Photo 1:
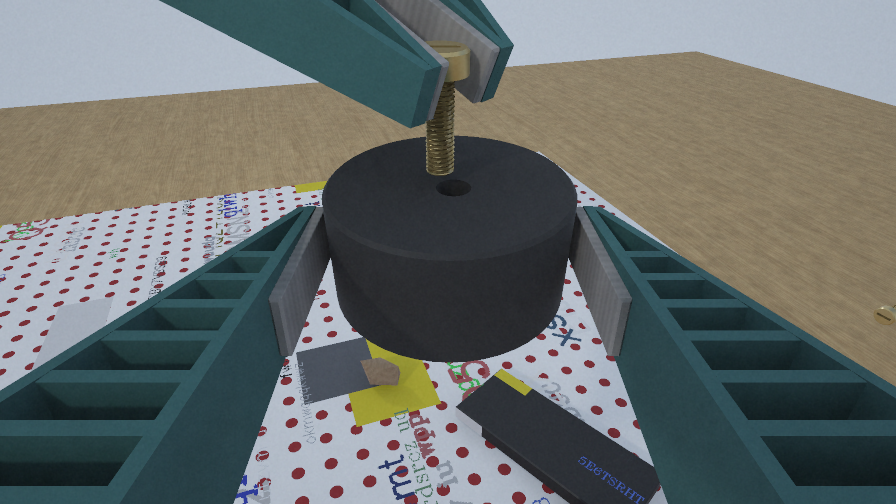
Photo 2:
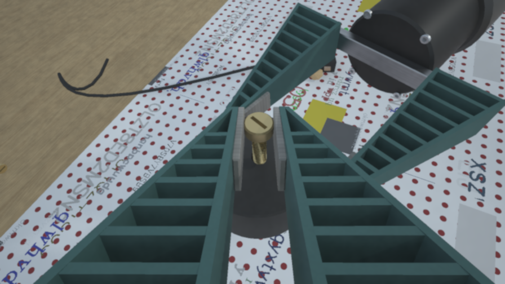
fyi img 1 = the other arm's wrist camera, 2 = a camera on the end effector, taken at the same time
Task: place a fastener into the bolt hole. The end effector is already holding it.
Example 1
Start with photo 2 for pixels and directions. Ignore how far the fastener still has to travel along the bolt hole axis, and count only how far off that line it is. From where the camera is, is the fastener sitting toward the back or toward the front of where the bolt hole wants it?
front
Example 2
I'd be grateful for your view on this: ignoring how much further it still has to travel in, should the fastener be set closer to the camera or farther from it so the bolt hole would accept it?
farther
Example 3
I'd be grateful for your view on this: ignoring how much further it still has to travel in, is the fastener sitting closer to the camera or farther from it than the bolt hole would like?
closer
